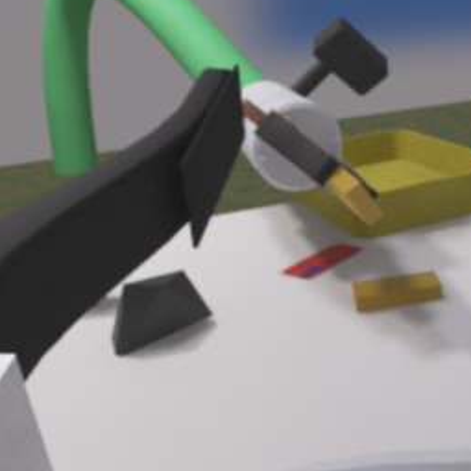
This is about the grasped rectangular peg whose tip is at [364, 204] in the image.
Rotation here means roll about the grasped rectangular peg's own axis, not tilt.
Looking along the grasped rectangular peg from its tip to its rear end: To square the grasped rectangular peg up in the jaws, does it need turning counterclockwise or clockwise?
counterclockwise
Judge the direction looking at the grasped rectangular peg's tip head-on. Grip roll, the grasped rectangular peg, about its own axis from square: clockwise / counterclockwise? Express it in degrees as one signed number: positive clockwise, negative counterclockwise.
15
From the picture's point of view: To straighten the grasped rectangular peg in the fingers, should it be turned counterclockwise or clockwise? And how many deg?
counterclockwise, 15 deg
